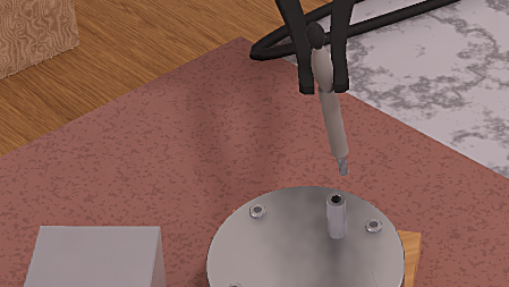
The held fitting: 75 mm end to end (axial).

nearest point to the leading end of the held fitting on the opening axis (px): (335, 195)
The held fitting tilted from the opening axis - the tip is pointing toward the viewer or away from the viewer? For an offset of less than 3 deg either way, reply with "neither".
neither
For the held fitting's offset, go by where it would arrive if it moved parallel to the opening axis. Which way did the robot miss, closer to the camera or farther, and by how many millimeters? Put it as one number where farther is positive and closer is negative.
+11.4 mm
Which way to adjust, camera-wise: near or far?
Near.
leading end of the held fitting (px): (344, 172)
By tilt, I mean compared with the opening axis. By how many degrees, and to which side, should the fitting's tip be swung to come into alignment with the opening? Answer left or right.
7.1 degrees, left
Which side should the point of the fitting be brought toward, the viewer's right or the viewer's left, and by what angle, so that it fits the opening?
The viewer's left, 7.1°
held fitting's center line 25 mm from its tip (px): (334, 127)
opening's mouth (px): (336, 199)
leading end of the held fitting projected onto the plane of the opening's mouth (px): (344, 176)
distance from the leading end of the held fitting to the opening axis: 11.9 mm
